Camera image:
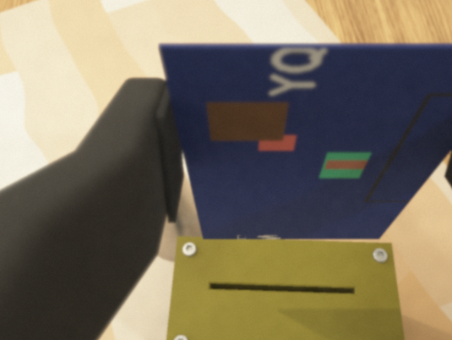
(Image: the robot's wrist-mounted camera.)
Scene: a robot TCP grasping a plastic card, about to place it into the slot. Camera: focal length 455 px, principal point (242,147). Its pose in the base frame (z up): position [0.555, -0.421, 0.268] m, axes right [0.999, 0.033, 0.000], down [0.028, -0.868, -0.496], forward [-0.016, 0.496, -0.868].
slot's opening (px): (282,288)
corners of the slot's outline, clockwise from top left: (210,283), (354,287), (354,293), (210,288)
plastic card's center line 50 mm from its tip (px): (312,162)
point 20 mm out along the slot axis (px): (286,274)
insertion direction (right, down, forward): [0.00, 0.50, 0.87]
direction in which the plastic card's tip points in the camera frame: [0.00, 0.50, 0.87]

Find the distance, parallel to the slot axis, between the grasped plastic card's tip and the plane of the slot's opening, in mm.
Can't tell exactly when looking along the axis: probably 33 to 52 mm. A look from the side would help.
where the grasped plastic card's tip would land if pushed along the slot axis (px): (281,272)

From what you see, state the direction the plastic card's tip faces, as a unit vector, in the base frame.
[0.00, 0.00, -1.00]

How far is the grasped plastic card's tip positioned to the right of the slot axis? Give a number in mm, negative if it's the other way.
-0.2

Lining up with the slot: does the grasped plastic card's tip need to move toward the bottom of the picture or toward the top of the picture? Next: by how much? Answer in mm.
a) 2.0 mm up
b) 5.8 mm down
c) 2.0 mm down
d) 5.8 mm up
b

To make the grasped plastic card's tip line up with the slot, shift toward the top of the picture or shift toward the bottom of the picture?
down

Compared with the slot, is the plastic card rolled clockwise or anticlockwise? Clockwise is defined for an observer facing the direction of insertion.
anticlockwise

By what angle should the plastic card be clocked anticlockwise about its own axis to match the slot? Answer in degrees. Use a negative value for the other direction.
-2

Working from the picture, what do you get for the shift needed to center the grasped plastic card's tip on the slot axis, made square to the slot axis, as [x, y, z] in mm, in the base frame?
[0.4, -5.8, 0.0]

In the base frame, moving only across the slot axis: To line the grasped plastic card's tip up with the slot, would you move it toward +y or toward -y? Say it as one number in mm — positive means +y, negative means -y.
-5.8
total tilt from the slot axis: 0°
